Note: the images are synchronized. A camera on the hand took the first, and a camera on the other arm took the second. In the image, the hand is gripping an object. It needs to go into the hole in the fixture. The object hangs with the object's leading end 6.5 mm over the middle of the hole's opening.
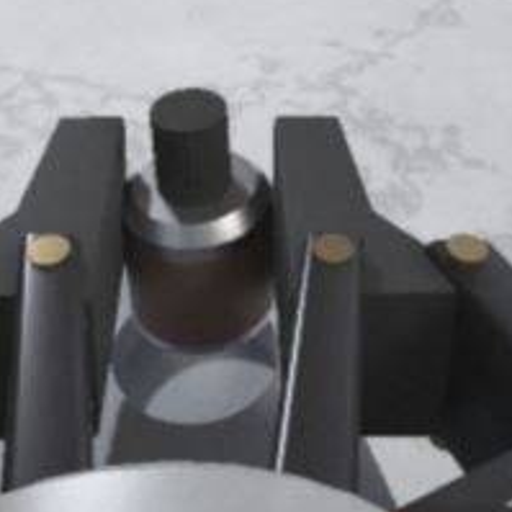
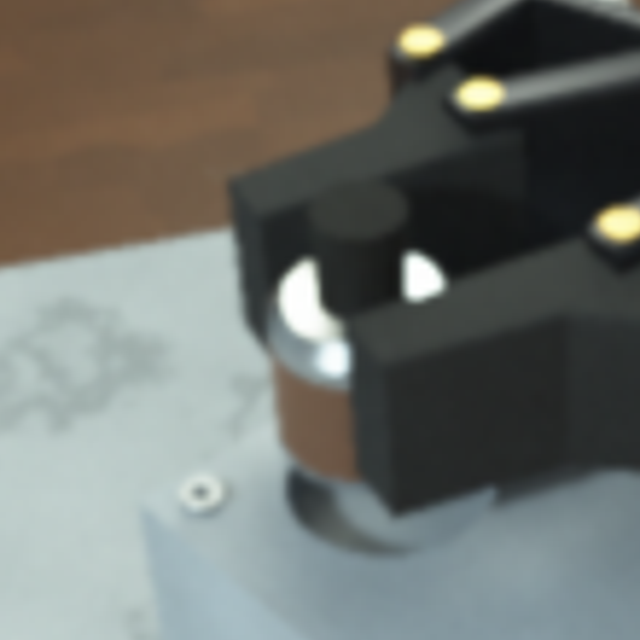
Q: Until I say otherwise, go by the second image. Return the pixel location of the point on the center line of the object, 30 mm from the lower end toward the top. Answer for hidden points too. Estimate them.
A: [359, 237]

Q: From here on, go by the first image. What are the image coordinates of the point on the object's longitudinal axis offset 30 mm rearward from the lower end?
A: [190, 133]

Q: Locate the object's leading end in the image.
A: [204, 306]

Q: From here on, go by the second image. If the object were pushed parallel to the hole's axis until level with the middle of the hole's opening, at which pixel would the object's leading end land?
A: [372, 478]

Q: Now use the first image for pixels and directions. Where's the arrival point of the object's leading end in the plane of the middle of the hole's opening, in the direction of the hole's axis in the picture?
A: [205, 340]

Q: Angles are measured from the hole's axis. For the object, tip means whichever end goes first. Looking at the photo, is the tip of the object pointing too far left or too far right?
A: It's pointing too far right.

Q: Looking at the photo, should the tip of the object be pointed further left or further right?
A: It should be pointed further left.

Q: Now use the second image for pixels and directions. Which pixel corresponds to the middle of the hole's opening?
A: [389, 481]

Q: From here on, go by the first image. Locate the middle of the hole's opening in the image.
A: [195, 348]

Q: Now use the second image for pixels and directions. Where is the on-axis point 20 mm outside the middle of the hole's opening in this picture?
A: [381, 352]

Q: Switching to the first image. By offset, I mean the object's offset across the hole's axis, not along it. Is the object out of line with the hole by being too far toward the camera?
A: No

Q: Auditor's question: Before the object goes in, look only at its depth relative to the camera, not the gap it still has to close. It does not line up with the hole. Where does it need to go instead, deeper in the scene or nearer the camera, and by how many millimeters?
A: Nearer the camera, 1.5 mm

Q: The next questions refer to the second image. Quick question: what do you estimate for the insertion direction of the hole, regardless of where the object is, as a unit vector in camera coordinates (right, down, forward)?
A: [0.05, 0.86, 0.51]

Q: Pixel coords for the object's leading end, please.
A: [369, 438]
